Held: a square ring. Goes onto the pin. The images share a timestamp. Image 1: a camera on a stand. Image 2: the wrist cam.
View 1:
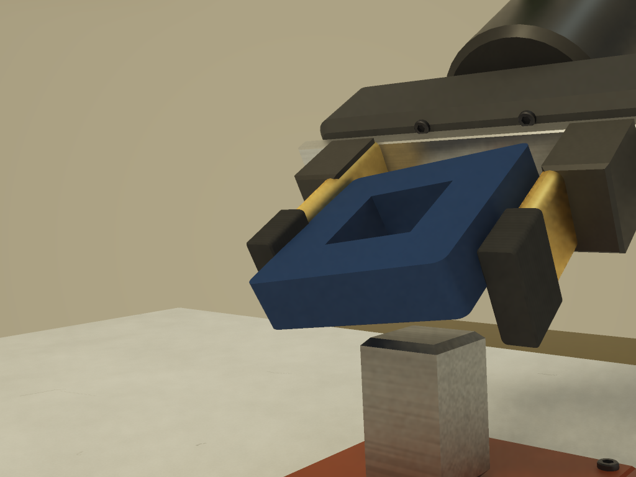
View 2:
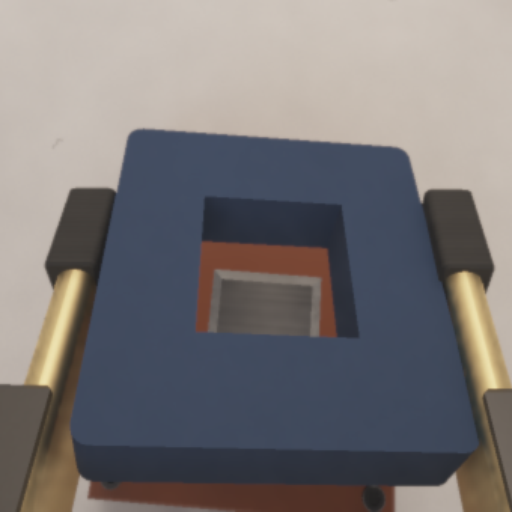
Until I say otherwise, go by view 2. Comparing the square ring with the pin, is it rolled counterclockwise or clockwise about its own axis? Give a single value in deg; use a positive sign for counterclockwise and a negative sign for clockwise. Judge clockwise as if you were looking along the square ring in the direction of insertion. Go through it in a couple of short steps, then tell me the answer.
Across its leading end, its midline runs from [106, 297] to [415, 311]
Matched to the pin, that would run from [109, 288] to [417, 321]
So it's rolled about 4° counterclockwise
Final answer: 4
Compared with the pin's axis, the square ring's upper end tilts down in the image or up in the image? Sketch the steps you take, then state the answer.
Leading end at [265, 305]
10 mm back along its center line: [272, 275]
If it were straight, that would be at [265, 302]
The difference has a component of 27.2 px up in the image
At about 6.12 px/mm, that's 27.2 / 6.12 = 4.4 mm
Its upper end leans asin(4.4 / 10) = 26° that way, so its leading end points down in the image
Final answer: up
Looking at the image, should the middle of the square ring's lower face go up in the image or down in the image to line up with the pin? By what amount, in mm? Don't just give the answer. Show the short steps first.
Leading end at [265, 305], pin at [263, 331]
Gap along the axis ≈ 20.3 mm
Pushed straight on, it lands at [265, 309]
Its miss has a component of 22.1 px up in the image
Scale that way ≈ 5.06 px/mm
Offset = 22.1 / 5.06 = 4.4 mm
Final answer: 4.4 mm down
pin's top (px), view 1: [422, 334]
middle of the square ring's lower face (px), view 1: [410, 260]
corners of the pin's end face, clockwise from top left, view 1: [370, 337], [413, 325], [474, 331], [433, 344]
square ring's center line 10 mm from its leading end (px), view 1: [395, 227]
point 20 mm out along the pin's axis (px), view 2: [263, 330]
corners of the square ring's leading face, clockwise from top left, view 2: [130, 173], [389, 190], [453, 487], [72, 482]
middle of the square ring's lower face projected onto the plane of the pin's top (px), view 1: [413, 337]
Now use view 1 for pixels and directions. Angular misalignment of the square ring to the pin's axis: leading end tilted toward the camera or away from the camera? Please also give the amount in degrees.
20° away
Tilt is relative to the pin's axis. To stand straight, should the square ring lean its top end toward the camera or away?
away
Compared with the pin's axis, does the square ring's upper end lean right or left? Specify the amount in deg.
19° left
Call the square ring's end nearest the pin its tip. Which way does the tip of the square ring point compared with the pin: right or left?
Right
